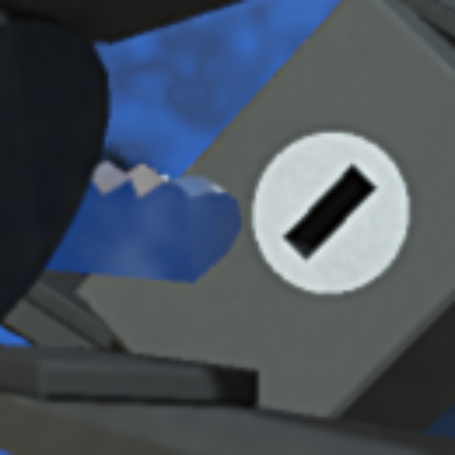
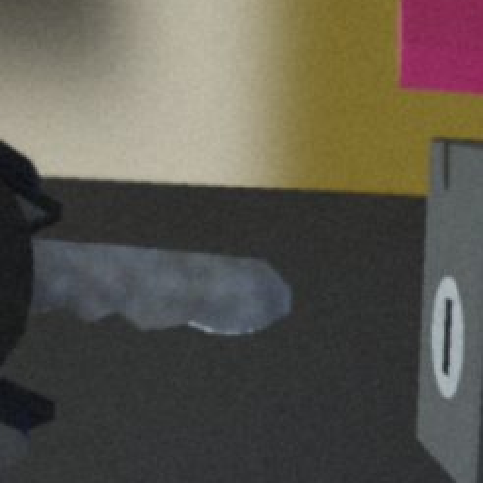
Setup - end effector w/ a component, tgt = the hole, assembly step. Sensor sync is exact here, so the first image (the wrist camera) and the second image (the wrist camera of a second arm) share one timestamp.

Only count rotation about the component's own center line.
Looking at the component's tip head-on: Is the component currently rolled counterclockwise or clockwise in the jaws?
Counterclockwise
